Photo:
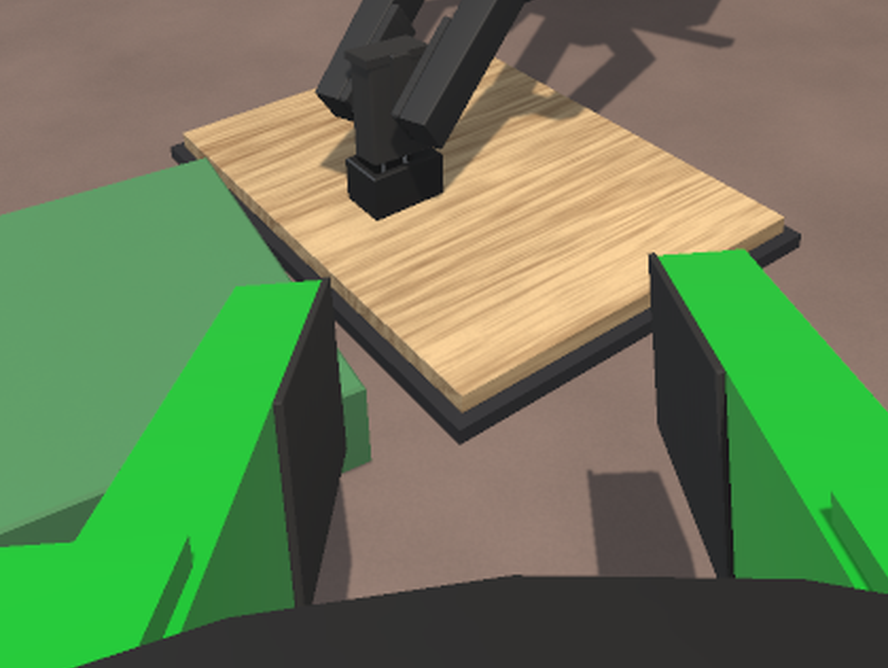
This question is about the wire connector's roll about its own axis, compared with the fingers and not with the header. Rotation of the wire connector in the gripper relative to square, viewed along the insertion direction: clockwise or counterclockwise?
Clockwise
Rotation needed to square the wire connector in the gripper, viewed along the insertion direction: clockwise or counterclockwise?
Counterclockwise
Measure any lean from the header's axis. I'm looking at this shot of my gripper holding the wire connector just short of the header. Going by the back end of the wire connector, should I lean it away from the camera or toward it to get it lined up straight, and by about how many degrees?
Toward the camera, 6.8°
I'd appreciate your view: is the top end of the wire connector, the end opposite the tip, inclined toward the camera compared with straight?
No
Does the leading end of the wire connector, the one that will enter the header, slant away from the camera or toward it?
toward
